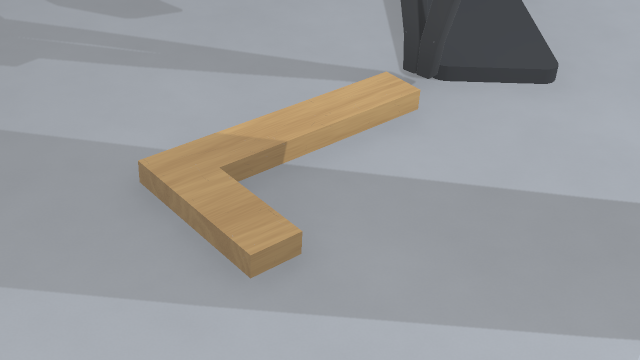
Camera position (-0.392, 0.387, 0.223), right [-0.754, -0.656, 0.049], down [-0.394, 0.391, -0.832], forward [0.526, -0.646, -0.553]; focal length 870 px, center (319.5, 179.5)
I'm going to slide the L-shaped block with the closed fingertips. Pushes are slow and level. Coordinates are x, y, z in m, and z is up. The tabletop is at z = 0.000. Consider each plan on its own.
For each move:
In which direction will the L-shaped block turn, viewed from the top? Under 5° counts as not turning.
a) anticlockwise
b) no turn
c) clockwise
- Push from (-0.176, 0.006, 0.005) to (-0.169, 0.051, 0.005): b
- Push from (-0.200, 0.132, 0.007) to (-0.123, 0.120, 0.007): a
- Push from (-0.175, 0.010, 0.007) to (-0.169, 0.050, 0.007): b
